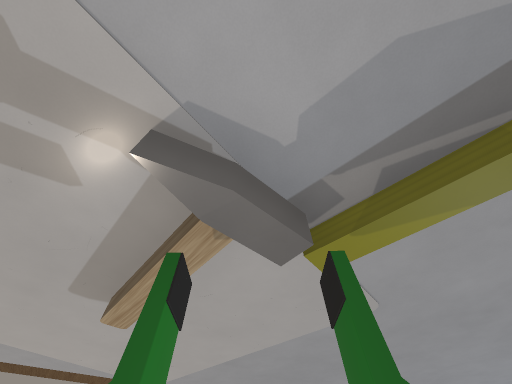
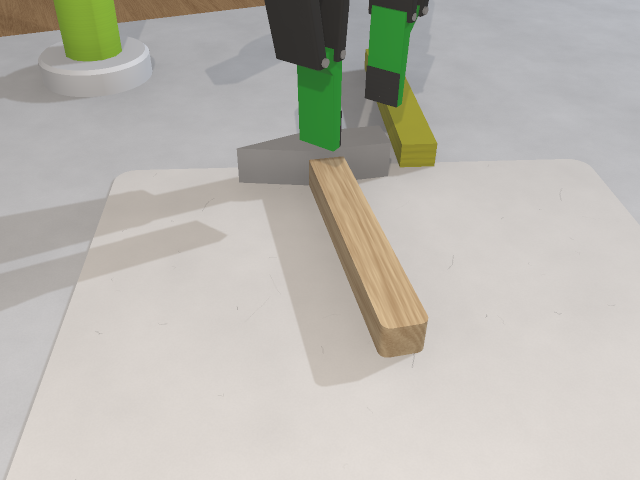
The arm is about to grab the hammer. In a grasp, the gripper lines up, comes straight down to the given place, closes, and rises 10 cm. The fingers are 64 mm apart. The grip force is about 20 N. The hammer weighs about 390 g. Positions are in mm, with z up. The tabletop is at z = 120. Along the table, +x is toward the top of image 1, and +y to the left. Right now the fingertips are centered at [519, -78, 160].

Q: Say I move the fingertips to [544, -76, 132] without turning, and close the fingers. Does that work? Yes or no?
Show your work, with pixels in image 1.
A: Open fingertips: [186, 191] and [314, 189]
Their height above the table: 12 mm
Way in: a finger hits the hammer at [174, 185].
Answer: No

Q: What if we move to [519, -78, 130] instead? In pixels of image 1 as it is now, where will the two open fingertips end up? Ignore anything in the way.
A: [199, 224] and [310, 223]

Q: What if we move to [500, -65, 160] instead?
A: [168, 291] and [291, 289]

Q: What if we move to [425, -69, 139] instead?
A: [203, 319] and [285, 318]

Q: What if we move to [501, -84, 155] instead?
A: [206, 282] and [326, 281]
